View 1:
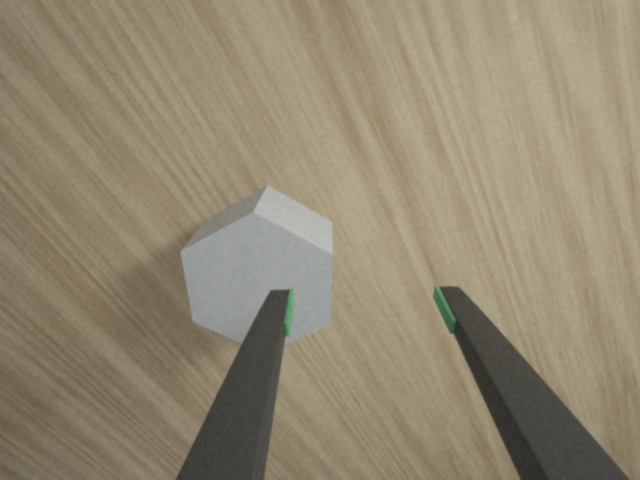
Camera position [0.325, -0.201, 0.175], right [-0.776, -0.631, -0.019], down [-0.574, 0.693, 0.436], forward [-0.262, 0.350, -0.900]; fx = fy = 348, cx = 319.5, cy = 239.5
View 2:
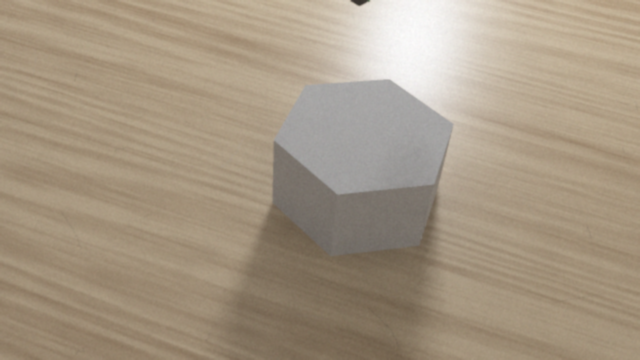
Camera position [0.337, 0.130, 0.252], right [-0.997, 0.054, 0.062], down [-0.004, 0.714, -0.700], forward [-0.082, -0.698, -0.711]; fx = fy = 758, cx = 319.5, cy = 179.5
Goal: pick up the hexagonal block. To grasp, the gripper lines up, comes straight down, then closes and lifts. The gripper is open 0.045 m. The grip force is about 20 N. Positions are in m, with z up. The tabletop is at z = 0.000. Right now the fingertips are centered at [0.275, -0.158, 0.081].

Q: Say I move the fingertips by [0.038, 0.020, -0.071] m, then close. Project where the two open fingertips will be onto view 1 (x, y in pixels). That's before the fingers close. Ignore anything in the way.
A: [221, 196] and [311, 194]

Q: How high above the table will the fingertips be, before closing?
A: 0.010 m

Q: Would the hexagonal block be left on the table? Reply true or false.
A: true
